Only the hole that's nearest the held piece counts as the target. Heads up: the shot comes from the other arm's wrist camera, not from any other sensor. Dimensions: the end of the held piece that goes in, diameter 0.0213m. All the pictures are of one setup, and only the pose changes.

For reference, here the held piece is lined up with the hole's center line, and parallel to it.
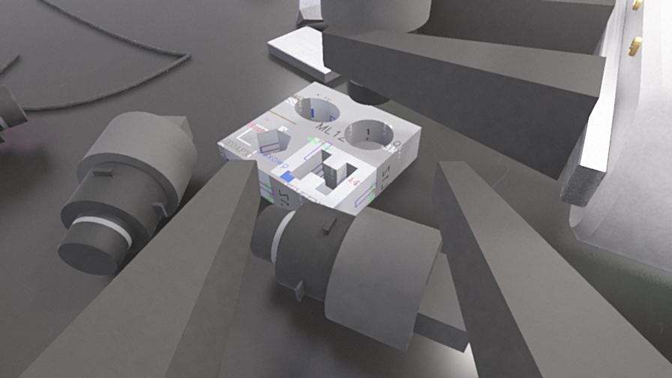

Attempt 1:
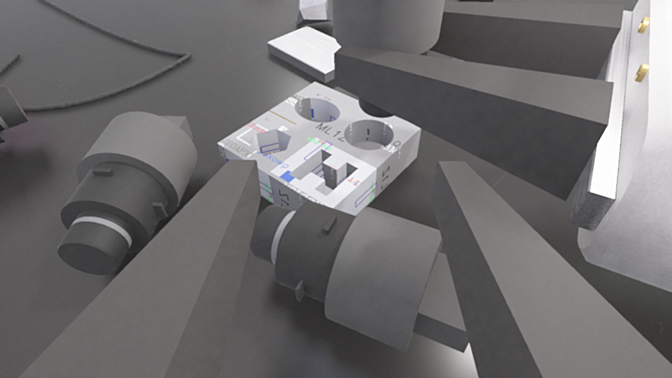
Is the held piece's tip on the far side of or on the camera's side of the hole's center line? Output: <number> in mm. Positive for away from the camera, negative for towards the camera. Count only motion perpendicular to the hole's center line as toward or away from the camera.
1.9

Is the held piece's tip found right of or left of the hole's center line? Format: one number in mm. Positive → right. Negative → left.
5.2

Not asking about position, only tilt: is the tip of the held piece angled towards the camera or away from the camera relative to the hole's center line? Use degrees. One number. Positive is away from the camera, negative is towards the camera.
4

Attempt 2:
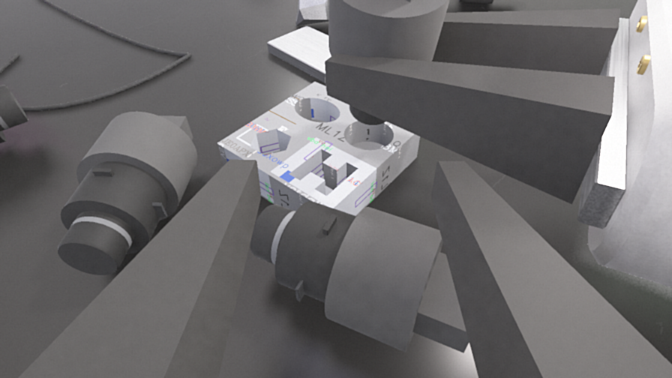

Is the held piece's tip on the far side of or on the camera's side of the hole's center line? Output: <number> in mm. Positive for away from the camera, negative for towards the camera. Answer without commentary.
2.2

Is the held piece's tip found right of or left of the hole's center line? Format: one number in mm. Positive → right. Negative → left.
0.7

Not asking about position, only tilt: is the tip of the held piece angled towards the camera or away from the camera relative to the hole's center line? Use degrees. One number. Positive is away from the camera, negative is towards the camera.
13

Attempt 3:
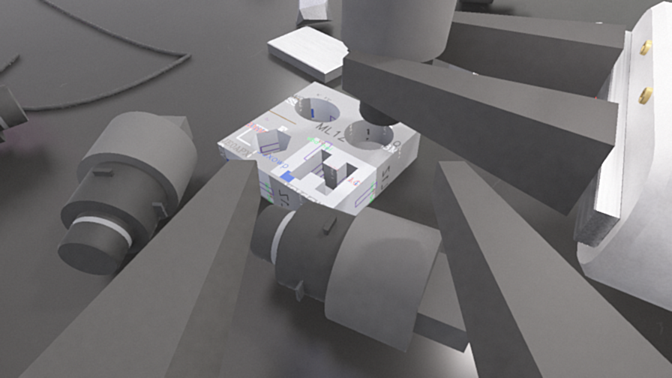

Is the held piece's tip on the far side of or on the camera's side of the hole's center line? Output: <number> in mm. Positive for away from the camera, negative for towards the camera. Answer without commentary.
-2.4

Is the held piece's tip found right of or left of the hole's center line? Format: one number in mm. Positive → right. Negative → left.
5.6

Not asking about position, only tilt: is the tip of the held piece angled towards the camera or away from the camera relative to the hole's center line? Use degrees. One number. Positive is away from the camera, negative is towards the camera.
0

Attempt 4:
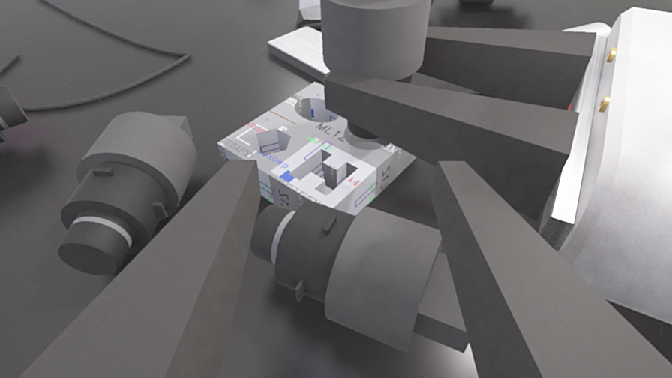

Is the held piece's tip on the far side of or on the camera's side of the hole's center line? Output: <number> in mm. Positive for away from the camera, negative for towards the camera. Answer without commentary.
0.0

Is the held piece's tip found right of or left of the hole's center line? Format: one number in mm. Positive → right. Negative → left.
0.1

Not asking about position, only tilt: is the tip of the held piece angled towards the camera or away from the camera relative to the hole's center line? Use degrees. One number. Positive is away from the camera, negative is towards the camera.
0

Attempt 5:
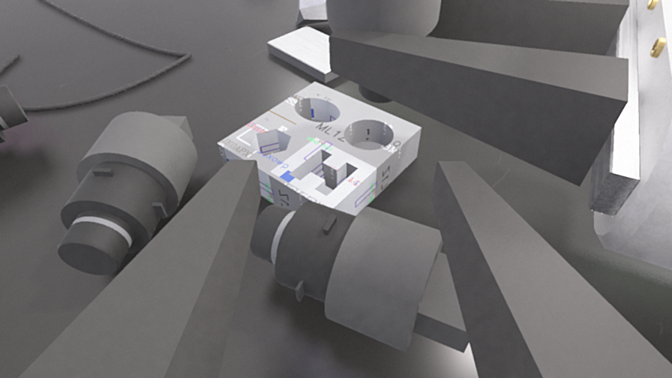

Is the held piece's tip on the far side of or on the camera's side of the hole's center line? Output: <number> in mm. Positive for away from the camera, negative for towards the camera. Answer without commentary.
2.5

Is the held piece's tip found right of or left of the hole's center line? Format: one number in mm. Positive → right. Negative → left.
4.7

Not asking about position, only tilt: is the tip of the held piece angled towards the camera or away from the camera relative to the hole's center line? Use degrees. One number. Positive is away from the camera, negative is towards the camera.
11
